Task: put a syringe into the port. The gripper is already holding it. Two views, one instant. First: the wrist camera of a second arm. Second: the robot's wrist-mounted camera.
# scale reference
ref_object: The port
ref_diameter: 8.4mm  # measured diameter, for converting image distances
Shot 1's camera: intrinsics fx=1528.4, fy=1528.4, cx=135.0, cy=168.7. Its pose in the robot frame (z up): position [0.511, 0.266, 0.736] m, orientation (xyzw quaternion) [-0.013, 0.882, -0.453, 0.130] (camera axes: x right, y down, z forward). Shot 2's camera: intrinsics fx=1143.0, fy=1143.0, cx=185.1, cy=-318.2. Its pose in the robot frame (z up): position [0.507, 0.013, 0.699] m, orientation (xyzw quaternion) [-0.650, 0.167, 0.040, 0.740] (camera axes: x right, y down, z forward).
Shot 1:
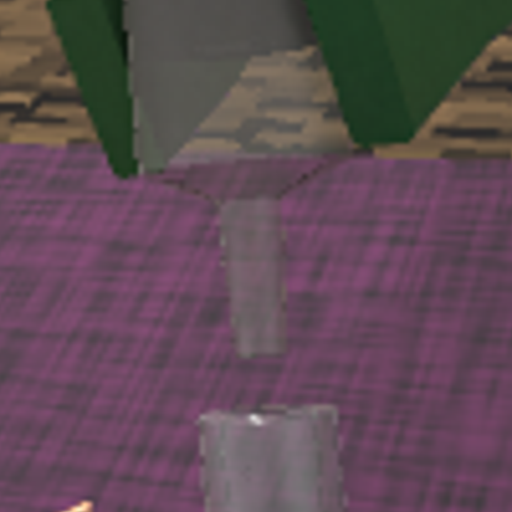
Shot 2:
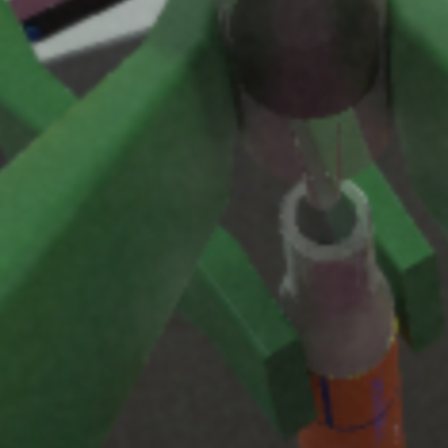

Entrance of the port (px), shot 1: (266, 410)
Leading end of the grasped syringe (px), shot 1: (262, 355)
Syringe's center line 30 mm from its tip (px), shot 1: (233, 19)
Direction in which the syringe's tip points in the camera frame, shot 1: [0.08, 0.99, -0.07]
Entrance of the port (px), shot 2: (325, 214)
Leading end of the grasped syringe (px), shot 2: (323, 193)
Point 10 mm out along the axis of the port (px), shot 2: (320, 170)
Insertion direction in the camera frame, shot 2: [0.13, 0.83, 0.54]
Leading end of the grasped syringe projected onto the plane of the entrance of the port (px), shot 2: (325, 214)
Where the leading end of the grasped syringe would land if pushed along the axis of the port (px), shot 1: (266, 410)

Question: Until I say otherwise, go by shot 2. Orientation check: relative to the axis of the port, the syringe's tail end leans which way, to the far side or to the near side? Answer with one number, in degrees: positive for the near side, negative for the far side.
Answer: 0

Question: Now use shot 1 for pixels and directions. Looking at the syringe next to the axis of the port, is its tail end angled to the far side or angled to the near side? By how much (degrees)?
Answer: 0 degrees
